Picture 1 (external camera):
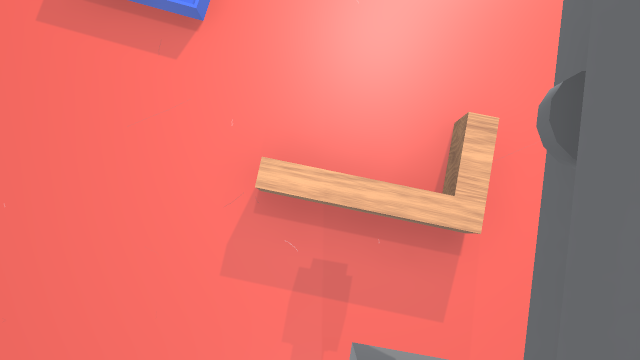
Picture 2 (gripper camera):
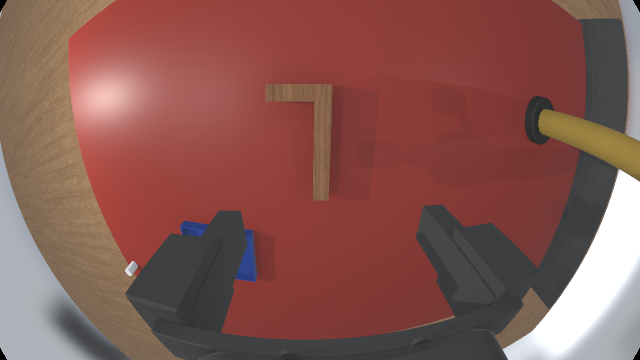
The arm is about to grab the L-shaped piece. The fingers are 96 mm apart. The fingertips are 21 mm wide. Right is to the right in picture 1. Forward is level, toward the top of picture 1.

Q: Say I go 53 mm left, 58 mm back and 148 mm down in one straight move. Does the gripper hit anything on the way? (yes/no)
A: no
